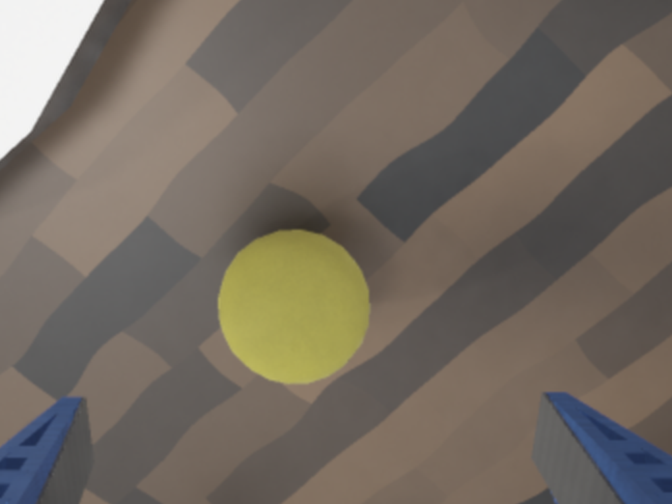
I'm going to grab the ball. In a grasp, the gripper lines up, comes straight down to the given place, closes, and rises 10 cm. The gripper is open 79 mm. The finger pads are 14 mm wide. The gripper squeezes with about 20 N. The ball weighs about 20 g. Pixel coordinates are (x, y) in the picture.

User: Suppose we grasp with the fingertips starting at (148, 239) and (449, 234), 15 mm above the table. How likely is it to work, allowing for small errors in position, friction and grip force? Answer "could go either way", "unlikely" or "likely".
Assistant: could go either way
